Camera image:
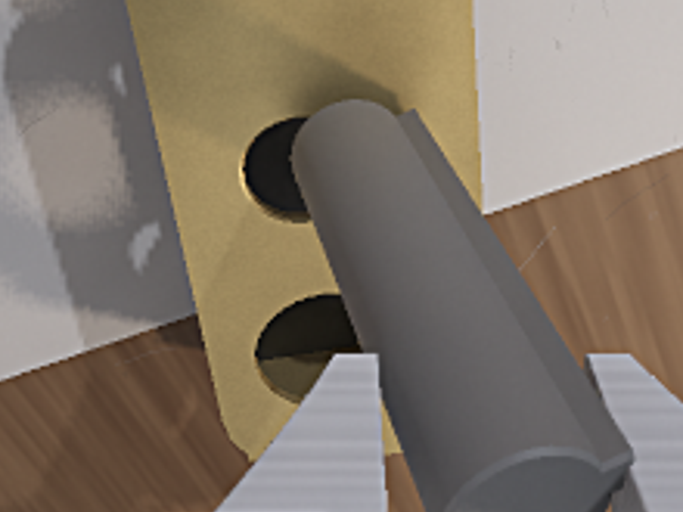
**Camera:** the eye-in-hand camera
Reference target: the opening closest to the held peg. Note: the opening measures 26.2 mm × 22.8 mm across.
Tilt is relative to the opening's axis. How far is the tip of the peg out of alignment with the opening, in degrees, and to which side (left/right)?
7.8 degrees, left
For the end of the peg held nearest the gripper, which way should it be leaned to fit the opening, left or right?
left
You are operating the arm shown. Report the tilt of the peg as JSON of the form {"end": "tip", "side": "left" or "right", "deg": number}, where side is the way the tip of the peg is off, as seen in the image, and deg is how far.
{"end": "tip", "side": "left", "deg": 7.8}
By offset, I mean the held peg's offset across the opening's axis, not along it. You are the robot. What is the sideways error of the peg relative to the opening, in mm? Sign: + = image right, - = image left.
+8.7 mm
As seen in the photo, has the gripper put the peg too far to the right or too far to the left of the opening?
It has put it too far to the right.
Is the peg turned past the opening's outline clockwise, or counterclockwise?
counterclockwise
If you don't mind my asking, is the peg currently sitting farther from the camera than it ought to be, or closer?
closer
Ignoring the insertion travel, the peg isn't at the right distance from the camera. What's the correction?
Move it farther from the camera.
